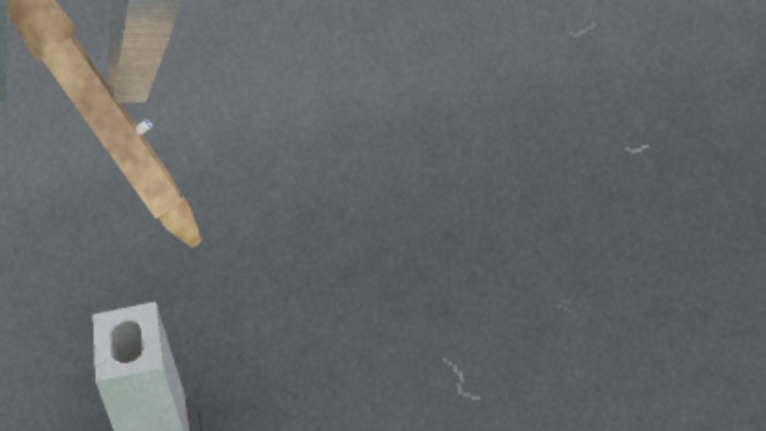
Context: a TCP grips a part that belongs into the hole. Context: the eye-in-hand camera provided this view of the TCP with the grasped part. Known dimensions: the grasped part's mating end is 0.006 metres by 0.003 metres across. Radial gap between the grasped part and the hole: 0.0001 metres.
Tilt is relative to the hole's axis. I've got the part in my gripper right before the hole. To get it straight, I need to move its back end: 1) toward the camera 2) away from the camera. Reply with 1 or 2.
1
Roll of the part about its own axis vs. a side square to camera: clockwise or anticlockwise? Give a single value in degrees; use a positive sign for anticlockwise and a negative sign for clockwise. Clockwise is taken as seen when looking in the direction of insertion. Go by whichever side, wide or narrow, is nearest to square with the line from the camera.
-4
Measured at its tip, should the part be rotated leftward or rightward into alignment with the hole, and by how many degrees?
Leftward, 18°
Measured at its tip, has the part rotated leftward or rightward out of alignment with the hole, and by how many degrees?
Rightward, 18°
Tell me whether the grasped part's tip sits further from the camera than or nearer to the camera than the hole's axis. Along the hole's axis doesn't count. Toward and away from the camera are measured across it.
nearer
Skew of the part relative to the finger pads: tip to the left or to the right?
right
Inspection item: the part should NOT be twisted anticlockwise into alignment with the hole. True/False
True
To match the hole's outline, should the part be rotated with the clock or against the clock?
with
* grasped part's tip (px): (195, 241)
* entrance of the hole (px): (126, 340)
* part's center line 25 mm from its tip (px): (47, 31)
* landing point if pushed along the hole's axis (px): (219, 330)
